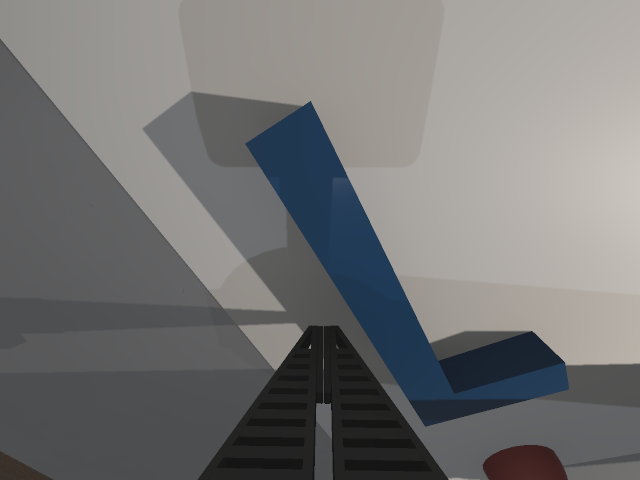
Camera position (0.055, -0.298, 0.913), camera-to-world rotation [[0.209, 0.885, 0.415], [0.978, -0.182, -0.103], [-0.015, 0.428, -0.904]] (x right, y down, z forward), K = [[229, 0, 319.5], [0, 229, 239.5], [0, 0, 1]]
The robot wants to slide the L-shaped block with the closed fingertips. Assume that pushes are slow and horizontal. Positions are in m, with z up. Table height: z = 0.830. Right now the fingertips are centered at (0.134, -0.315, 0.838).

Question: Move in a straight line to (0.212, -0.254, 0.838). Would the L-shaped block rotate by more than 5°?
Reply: Yes

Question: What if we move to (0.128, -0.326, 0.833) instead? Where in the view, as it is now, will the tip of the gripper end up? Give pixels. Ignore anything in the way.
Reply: (298, 317)

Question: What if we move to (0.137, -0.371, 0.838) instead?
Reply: (208, 352)

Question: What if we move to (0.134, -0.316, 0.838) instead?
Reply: (321, 331)

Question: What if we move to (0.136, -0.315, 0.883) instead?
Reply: (325, 465)
